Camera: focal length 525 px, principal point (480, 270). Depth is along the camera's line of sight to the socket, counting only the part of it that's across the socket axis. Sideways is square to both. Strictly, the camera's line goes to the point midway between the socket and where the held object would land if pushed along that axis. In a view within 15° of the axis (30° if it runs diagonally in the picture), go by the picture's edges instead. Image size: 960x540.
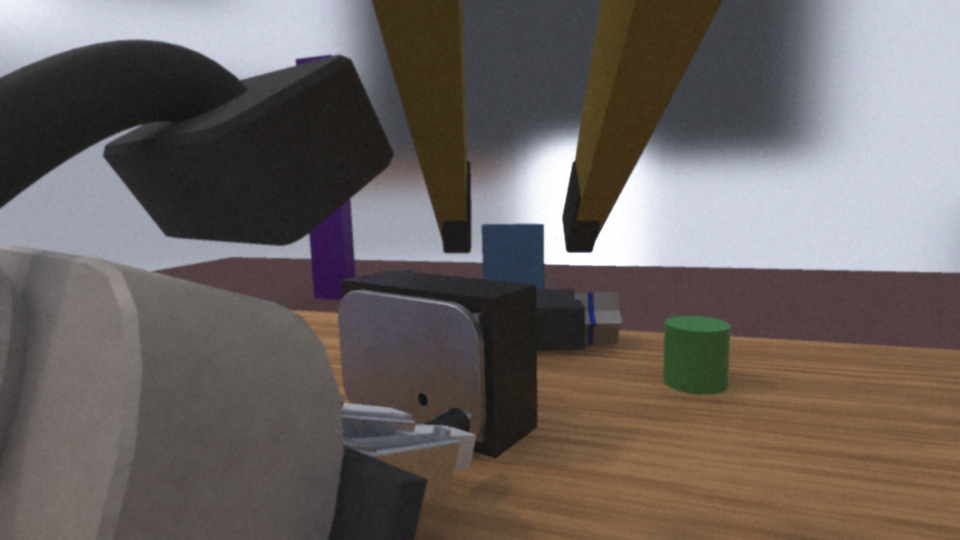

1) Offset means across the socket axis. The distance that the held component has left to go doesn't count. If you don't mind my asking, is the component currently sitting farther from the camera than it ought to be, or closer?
closer

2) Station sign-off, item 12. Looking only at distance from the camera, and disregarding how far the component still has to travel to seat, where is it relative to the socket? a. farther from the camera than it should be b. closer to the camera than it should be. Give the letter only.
b

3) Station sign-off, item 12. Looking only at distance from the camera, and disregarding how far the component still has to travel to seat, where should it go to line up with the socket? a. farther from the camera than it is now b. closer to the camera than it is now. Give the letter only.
a

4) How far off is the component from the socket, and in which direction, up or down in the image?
13 mm down

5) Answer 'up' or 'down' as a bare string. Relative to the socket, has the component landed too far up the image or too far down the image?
down

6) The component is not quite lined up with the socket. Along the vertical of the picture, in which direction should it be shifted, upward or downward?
Upward
